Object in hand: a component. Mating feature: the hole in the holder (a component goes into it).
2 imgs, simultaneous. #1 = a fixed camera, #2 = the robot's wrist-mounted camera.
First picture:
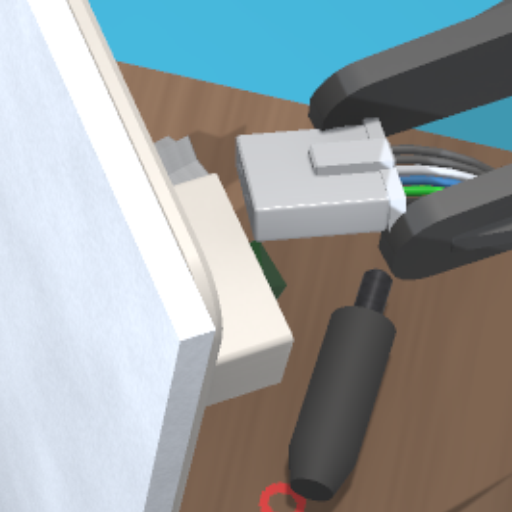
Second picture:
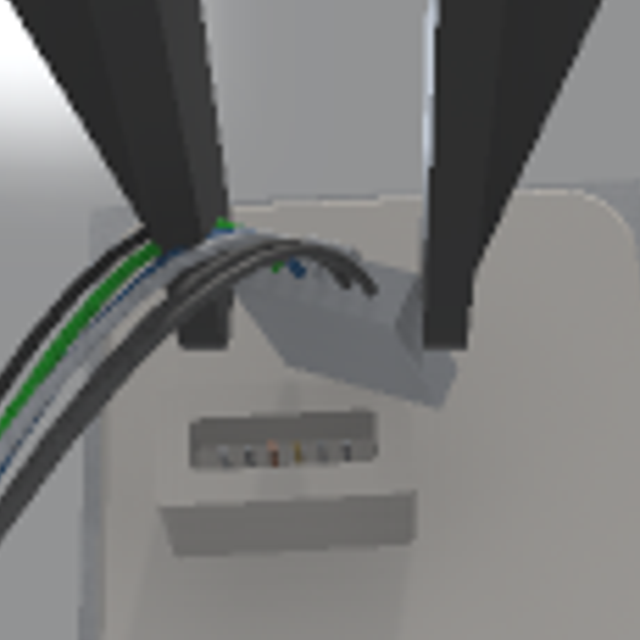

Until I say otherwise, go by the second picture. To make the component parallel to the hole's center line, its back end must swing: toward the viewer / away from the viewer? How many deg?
Toward, 4°
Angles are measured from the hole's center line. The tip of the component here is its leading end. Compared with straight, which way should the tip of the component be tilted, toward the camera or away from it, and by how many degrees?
Away from the camera, 4°
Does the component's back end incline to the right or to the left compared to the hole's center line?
Left
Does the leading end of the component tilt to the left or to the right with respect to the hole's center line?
Right
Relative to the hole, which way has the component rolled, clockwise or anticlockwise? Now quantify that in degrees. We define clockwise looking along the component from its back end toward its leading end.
Clockwise, 27°
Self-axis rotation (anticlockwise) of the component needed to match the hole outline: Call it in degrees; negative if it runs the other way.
27
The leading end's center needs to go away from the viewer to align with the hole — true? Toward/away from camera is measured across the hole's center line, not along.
No
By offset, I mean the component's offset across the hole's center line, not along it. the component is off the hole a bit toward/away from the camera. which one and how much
away, 5.9 mm
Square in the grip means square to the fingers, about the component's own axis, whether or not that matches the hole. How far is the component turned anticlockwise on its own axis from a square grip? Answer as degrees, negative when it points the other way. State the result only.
-24
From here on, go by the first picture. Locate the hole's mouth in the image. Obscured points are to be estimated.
[247, 277]
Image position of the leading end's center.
[244, 187]
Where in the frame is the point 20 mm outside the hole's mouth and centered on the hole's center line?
[390, 232]
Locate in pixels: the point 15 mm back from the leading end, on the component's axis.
[362, 178]
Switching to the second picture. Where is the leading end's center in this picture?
[371, 366]
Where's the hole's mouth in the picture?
[283, 440]
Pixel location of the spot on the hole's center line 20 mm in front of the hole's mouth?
[269, 353]
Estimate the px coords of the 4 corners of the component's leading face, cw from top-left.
[305, 324], [460, 367], [441, 411], [285, 366]
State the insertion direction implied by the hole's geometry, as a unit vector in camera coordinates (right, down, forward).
[0.01, 0.46, 0.89]
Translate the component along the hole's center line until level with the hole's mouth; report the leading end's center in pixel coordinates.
[371, 377]
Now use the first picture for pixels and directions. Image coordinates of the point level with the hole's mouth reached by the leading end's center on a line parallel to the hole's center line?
[225, 193]
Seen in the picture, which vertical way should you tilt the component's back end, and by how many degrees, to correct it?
Up, 13°
